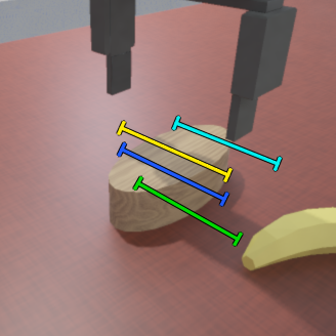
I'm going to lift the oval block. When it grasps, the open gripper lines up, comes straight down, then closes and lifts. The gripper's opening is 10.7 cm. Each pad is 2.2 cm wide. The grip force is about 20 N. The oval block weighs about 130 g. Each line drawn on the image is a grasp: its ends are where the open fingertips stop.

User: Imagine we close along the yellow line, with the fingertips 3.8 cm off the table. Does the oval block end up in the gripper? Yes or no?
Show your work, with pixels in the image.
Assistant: Open fingertips: (121, 127) and (227, 175)
Way in: clear.
Between the pads: nothing. They close 0.3 cm short of it.
Answer: No
